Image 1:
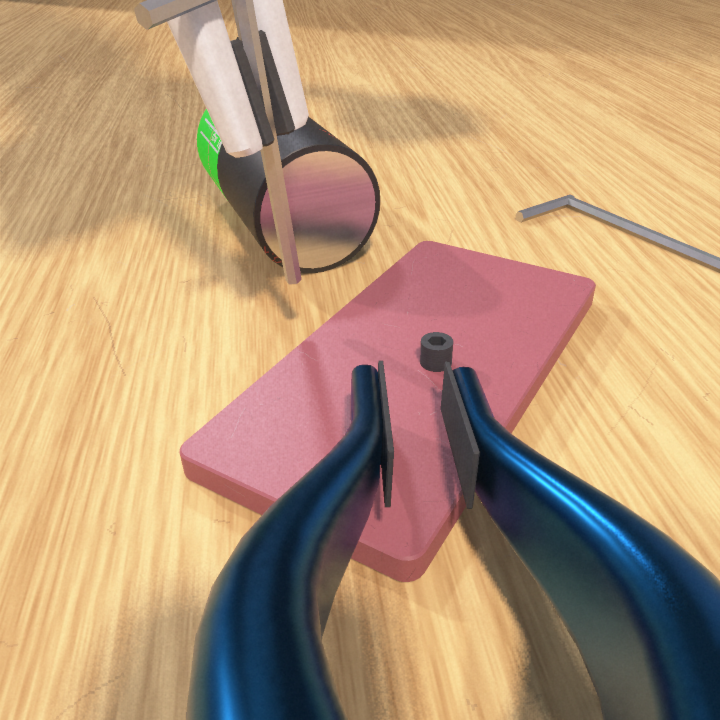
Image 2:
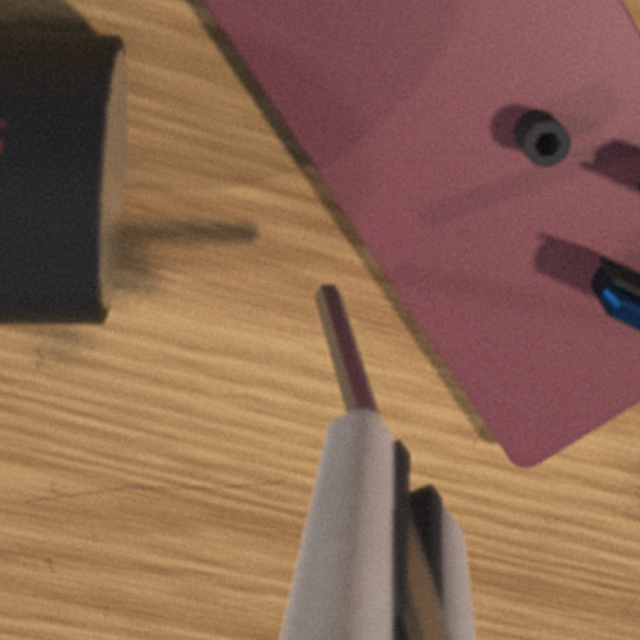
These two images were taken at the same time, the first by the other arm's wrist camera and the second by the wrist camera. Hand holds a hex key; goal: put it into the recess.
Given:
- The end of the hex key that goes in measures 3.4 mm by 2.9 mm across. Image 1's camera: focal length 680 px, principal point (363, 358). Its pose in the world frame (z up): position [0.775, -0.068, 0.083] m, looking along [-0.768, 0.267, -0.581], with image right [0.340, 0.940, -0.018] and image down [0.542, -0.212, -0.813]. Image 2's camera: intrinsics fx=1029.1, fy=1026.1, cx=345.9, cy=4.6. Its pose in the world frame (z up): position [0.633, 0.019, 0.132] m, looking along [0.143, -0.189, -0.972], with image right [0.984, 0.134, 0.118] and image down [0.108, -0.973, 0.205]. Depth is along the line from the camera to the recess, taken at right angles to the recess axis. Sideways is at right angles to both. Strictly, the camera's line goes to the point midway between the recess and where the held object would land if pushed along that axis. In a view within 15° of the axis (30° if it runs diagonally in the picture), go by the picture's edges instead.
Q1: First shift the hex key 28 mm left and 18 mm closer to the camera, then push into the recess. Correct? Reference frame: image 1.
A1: No. That move goes the wrong way. Tilt the hex key's tail end 4° right and 6° farther from the camera, pivoting on its tip. Roll it 2° counterclockwise, as seen from its tail end. Move the hex key 28 mm right and 18 mm closer to the camera. Then slide it straight in.
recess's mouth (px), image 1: (437, 340)
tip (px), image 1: (293, 280)
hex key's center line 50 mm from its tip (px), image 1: (246, 24)
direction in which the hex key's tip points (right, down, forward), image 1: [0.08, 0.74, 0.67]
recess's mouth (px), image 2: (547, 144)
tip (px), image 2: (327, 294)
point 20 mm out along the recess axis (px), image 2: (604, 206)
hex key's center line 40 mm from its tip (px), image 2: (404, 552)
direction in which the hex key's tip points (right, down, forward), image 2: [-0.19, -0.31, 0.93]
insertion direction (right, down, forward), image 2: [-0.12, -0.20, 0.97]
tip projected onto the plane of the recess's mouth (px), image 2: (324, 279)
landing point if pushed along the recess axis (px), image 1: (295, 296)
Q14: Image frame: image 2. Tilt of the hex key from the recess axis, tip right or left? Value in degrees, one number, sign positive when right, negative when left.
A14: -1
